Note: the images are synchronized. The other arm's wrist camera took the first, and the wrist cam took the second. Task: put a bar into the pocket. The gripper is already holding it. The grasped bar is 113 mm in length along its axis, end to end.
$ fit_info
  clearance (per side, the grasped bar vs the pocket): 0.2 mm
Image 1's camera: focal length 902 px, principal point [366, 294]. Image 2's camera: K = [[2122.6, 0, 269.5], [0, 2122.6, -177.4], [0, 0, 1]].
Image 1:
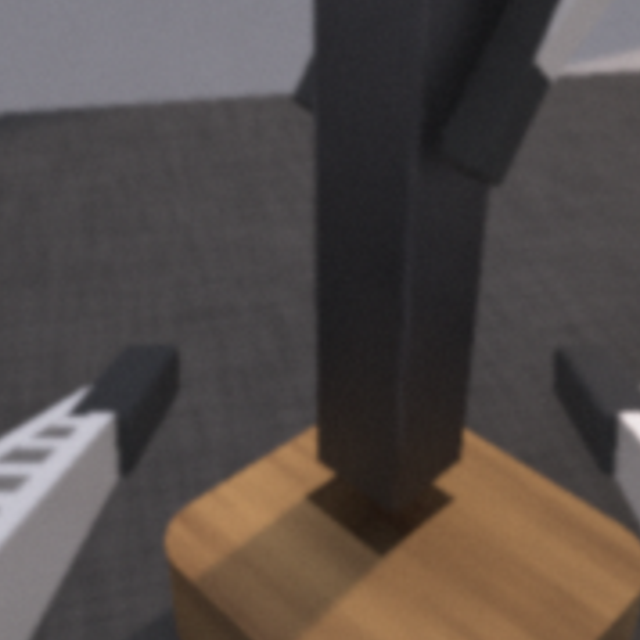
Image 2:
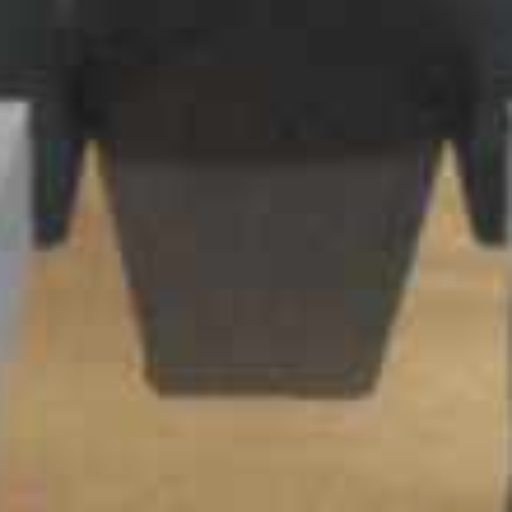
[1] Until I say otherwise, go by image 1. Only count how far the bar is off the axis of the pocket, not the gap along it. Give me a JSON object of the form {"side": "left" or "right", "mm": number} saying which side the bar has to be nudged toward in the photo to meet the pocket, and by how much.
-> {"side": "left", "mm": 1.4}
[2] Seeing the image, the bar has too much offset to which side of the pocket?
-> The right
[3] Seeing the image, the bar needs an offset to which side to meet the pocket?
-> The left
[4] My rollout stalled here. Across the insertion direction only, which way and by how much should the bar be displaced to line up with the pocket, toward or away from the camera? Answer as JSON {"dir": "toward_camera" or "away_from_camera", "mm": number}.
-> {"dir": "toward_camera", "mm": 2.5}
